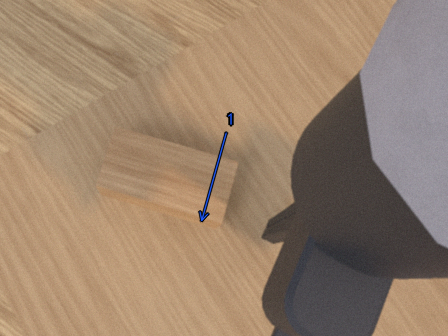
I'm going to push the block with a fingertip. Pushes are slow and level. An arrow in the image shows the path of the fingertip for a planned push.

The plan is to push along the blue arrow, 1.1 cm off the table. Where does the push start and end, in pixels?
From (226, 132) to (201, 220)

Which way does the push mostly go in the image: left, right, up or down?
down

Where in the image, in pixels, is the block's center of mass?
(166, 179)

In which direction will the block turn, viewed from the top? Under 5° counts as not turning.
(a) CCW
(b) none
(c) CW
c
